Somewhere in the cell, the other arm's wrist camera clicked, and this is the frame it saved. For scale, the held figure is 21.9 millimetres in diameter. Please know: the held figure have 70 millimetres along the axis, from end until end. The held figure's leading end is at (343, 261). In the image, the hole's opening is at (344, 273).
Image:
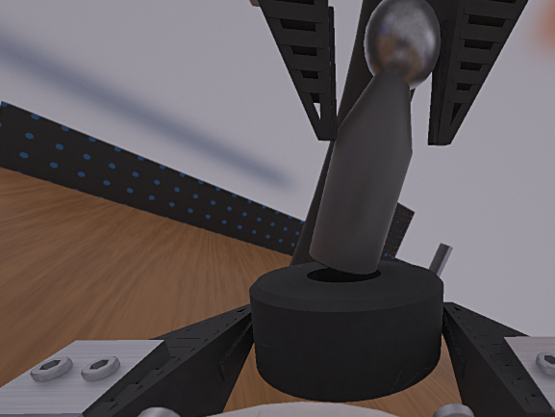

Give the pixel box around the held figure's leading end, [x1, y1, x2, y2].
[310, 249, 374, 274]
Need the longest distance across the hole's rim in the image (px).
74 px
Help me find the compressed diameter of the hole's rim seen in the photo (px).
16 px
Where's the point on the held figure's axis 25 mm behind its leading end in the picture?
(364, 182)
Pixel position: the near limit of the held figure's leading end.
(342, 271)
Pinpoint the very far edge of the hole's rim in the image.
(344, 266)
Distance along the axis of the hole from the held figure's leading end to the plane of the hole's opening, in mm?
3 mm
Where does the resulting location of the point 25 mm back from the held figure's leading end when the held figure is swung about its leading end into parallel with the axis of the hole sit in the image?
(341, 179)
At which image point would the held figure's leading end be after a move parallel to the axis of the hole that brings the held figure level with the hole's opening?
(343, 271)
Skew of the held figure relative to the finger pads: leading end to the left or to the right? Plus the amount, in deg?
left, 16 degrees
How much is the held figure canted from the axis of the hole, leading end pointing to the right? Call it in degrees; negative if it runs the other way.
-16
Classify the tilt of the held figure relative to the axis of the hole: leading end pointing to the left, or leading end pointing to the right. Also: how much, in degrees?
left, 16 degrees
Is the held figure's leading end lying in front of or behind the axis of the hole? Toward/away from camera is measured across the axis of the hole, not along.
behind
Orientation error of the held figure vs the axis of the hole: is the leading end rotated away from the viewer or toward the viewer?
away
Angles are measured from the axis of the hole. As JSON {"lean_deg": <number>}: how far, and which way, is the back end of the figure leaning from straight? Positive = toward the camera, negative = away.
{"lean_deg": 8}
